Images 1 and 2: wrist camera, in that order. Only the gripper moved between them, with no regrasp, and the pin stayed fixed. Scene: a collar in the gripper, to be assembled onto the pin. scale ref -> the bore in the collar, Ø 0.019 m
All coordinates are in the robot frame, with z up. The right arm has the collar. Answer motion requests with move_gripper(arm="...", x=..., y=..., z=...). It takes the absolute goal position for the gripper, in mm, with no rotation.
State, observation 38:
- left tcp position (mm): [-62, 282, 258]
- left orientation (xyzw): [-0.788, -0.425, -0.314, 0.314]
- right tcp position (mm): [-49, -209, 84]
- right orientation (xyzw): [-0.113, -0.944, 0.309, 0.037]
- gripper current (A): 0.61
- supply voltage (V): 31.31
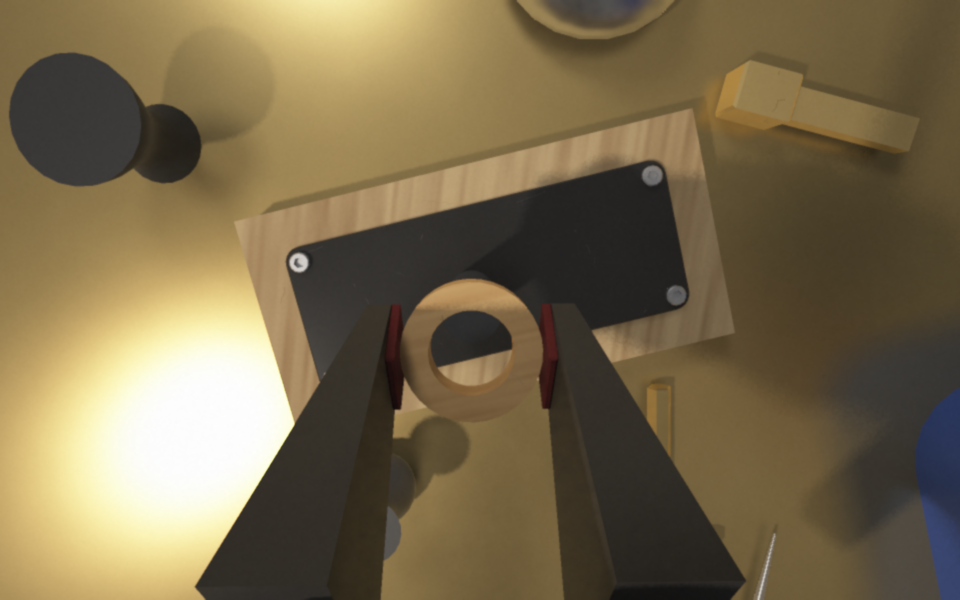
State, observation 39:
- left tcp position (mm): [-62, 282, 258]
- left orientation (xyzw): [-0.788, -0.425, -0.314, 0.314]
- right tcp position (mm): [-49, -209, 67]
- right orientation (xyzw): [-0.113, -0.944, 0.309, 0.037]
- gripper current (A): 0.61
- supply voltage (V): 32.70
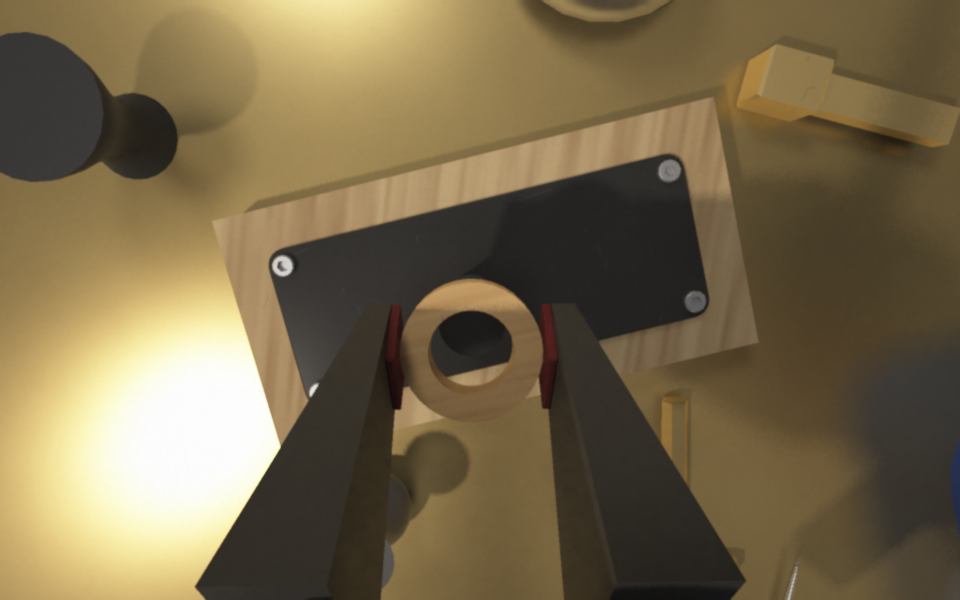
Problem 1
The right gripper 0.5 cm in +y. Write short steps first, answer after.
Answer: Now at [-49, -209, 67]
Move by [0, 5, 0]
x: -49 + 0 = -49
y: -209 + 5 = -204
z: 67 + 0 = 67
Answer: move_gripper(arm="right", x=-49, y=-204, z=67)
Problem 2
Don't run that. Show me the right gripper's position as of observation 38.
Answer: [-49, -209, 84]
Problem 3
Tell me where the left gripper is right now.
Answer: [-62, 282, 258]
